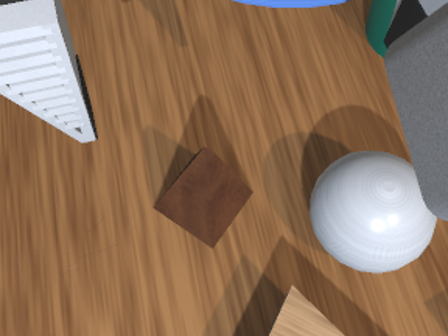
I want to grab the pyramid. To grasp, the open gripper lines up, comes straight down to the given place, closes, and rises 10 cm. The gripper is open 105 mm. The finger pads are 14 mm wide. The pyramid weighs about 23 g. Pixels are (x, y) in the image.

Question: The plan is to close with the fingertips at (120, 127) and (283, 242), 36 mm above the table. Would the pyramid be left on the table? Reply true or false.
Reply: false
